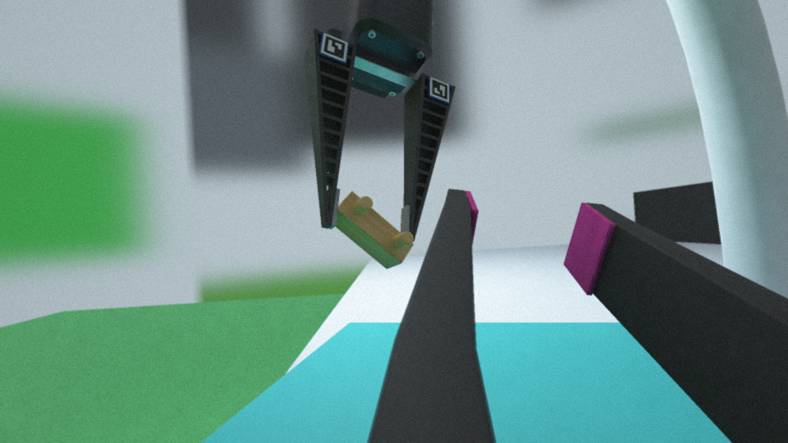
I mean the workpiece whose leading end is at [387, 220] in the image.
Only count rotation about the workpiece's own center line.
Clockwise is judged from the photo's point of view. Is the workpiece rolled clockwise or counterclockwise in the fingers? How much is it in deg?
Clockwise, 31 degrees
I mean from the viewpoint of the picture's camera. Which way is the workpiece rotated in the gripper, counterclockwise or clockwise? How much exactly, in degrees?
Clockwise, 31 degrees
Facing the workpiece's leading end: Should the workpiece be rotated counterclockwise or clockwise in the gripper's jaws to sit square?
Counterclockwise
